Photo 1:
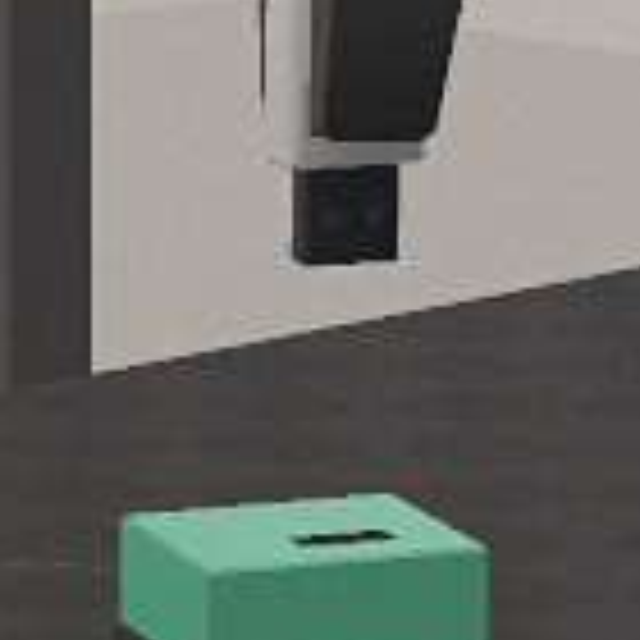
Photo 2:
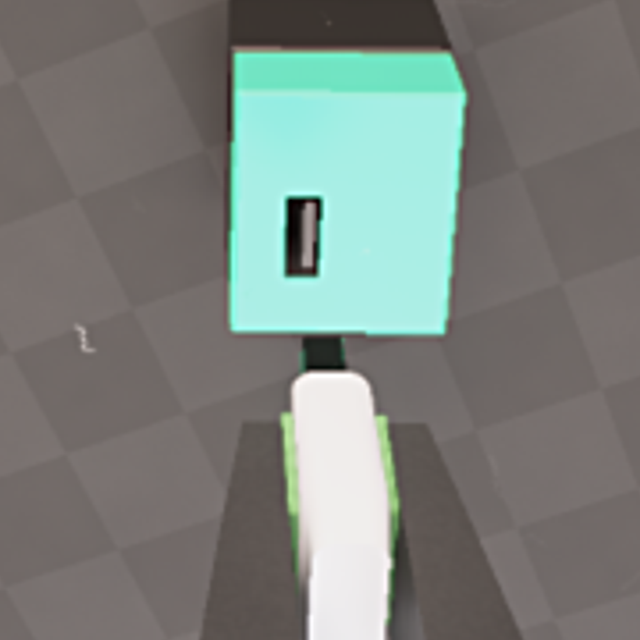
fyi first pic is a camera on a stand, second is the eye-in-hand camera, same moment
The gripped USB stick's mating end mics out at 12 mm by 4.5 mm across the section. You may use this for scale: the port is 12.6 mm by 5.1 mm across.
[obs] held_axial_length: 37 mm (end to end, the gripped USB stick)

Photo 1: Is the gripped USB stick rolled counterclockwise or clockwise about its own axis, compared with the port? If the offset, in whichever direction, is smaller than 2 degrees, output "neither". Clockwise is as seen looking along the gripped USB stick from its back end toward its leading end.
neither
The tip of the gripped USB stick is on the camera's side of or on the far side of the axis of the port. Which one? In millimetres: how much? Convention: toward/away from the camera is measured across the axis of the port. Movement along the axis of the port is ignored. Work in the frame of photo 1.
0.0 mm
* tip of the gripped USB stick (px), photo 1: (344, 261)
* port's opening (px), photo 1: (343, 538)
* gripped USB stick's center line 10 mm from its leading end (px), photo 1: (345, 177)
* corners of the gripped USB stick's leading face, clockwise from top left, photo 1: (290, 260), (384, 254), (399, 261), (304, 267)
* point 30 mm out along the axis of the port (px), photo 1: (346, 291)
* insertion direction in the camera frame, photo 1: [-0.02, 0.97, 0.23]
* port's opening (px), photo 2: (302, 237)
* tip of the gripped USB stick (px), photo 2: (320, 380)
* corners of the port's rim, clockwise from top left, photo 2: (284, 194), (323, 195), (319, 279), (281, 278)
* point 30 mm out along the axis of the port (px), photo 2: (316, 365)
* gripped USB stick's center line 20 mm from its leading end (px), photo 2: (333, 494)
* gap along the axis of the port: 33.6 mm
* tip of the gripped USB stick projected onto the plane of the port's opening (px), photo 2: (303, 235)
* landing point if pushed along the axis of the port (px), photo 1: (340, 538)
